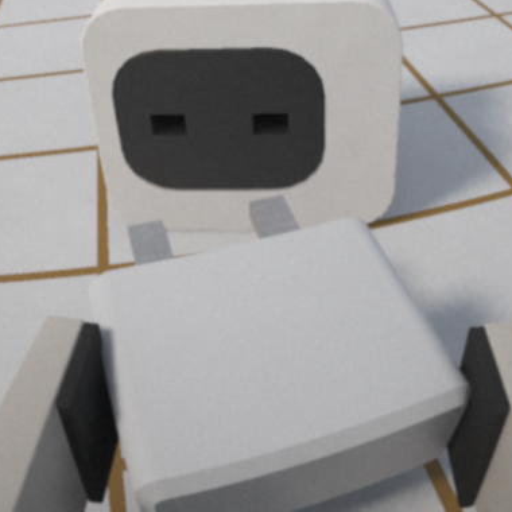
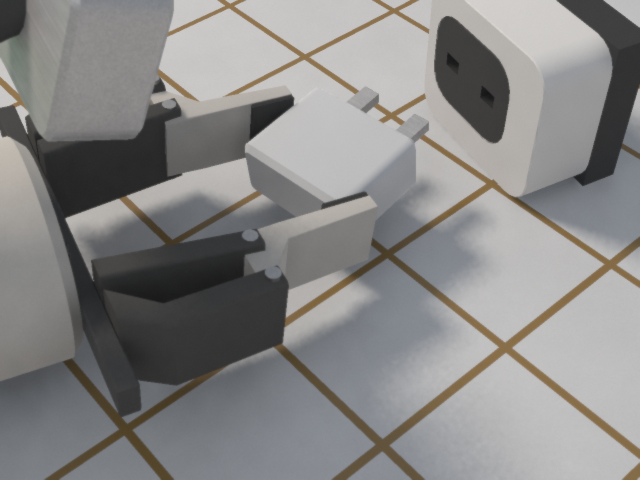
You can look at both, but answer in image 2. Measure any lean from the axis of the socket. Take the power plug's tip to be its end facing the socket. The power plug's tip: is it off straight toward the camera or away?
Away, by 10.5°.

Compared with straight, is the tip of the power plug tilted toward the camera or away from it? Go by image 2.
The tip is tilted 10.5° away from the camera.

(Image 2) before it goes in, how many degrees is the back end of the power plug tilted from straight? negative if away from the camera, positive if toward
+10.5°

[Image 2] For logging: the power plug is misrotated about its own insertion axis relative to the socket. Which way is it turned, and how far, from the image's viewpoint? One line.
clockwise 2.2 degrees

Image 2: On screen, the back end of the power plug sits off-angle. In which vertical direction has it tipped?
Down

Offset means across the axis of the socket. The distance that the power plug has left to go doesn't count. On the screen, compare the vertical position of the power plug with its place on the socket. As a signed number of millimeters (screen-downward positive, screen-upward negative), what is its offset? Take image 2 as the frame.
+0.9 mm

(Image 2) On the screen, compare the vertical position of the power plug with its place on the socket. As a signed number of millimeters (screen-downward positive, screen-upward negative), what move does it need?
-0.9 mm

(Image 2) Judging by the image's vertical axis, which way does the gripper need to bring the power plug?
Up
